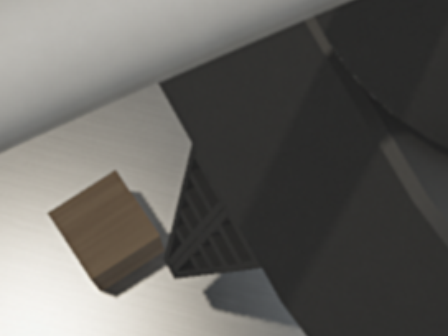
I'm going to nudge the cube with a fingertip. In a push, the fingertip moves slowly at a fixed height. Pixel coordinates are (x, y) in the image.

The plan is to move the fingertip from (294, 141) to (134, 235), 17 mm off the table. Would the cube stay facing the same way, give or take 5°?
No.
